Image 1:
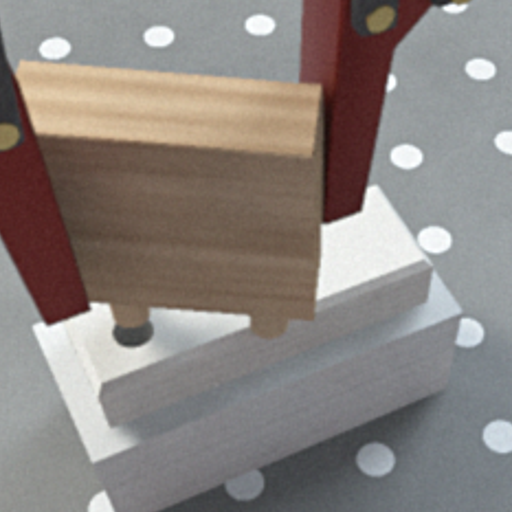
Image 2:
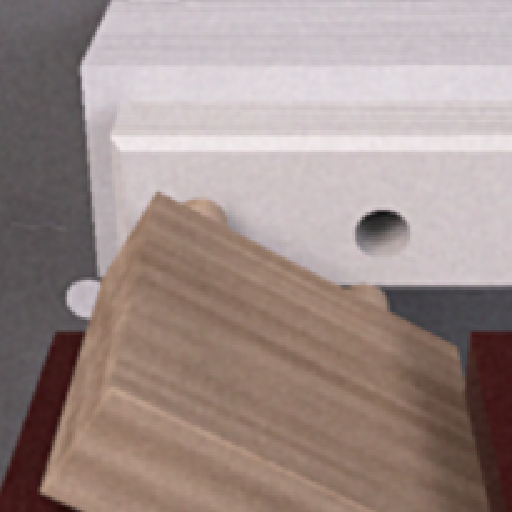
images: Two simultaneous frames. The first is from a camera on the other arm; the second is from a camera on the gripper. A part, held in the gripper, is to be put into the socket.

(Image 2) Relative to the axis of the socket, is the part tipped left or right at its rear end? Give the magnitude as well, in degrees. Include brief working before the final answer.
Tip at x=282, y=262
50 mm back along its center line: x=279, y=477
If it were straight, that would be at x=279, y=477
The difference has a component of 0.0 px left
At about 8.07 px/mm, that's 0.0 / 8.07 = 0.0 mm
Its rear end leans asin(0.0 / 50) = 0° that way
Answer: 0°

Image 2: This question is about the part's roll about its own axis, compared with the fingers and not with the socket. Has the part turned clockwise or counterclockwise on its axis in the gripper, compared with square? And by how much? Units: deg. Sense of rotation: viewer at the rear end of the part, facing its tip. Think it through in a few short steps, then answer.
Across its tip, its midline runs from x=178, y=208 to x=382, y=314
Square in the fingers, that would run from x=163, y=262 to x=401, y=262
So it's rolled about 31° clockwise
Answer: Clockwise, 31°

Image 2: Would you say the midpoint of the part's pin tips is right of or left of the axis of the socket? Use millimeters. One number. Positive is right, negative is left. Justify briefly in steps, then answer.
Tip at x=282, y=262, socket at x=288, y=234
Gap along the axis ≈ 1.5 mm
Pushed straight in, it lands at x=282, y=258
Its miss has a component of 5.2 px left
Scale that way ≈ 6.04 px/mm
Offset = 5.2 / 6.04 = 0.9 mm
Answer: -0.9

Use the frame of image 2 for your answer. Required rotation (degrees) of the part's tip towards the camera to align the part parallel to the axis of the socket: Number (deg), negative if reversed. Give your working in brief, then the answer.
If it were straight, the part would be seen about 32° from end-on
It's seen about 32° from end-on
Its rear end leans 32 - 32 = 0°
Answer: 0

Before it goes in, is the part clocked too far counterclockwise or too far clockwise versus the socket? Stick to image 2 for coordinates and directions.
clockwise

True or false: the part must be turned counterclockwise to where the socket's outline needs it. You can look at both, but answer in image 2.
True

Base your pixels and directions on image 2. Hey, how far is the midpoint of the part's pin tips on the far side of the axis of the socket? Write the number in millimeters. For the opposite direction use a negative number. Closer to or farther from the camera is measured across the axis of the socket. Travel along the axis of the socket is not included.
4.5

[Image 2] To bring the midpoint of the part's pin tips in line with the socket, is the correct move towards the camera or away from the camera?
Towards
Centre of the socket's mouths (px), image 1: x=197, y=307
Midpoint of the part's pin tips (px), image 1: x=200, y=319
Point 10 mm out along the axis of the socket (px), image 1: x=192, y=279
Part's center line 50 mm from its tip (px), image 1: x=171, y=150
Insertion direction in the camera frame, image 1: [-0.04, 0.47, 0.88]
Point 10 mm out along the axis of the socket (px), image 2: x=287, y=266
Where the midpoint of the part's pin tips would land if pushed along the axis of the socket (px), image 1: x=201, y=323

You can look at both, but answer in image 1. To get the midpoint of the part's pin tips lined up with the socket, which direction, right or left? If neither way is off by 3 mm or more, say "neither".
neither
